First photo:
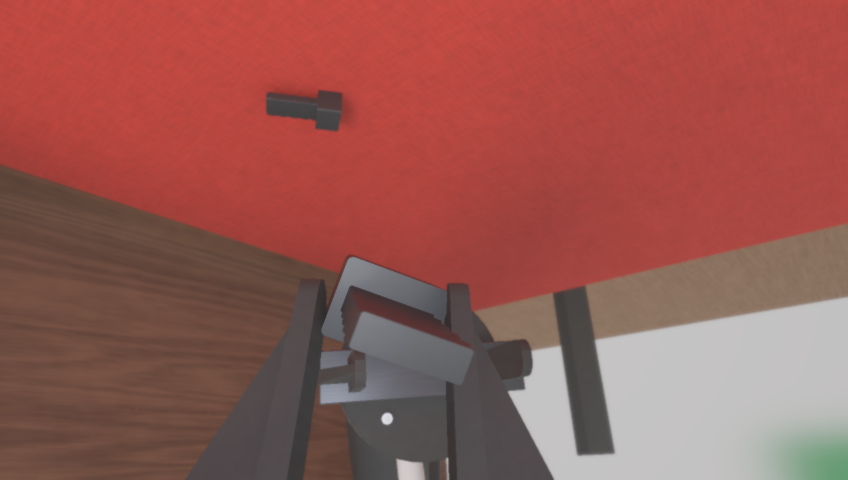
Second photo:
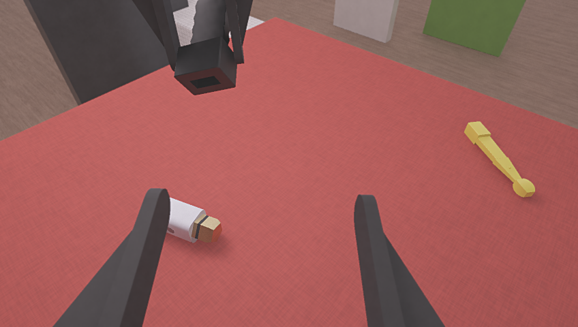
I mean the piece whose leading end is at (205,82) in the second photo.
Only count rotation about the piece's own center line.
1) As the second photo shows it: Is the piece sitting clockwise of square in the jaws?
no
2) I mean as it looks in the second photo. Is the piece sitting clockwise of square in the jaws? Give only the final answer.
no
